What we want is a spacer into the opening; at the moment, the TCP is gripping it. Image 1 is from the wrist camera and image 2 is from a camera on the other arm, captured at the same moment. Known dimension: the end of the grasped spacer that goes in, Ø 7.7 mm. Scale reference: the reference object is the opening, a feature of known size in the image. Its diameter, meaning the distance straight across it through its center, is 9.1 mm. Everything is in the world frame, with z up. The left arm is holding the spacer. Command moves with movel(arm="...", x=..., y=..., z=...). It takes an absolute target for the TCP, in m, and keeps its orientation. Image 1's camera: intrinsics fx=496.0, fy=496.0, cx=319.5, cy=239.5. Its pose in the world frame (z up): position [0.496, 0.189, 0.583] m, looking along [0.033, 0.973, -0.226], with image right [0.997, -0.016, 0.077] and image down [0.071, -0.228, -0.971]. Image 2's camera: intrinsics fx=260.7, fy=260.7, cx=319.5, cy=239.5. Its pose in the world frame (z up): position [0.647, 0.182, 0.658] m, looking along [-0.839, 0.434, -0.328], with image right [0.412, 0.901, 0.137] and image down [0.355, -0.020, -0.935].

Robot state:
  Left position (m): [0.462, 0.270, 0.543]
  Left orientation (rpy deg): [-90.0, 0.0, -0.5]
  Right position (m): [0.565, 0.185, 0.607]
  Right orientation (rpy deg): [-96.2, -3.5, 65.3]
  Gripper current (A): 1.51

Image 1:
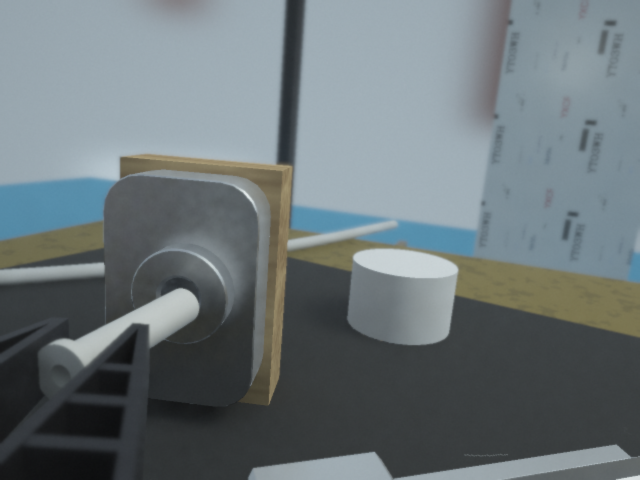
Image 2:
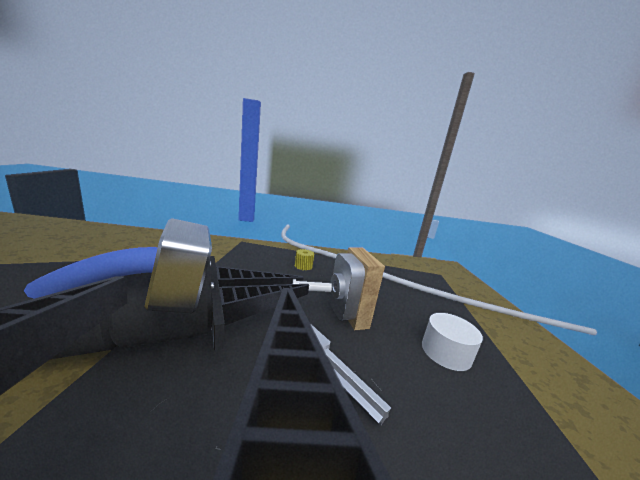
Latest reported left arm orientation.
[-90.0, 0.0, -0.5]
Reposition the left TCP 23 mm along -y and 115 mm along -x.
movel(arm="left", x=0.347, y=0.247, z=0.543)
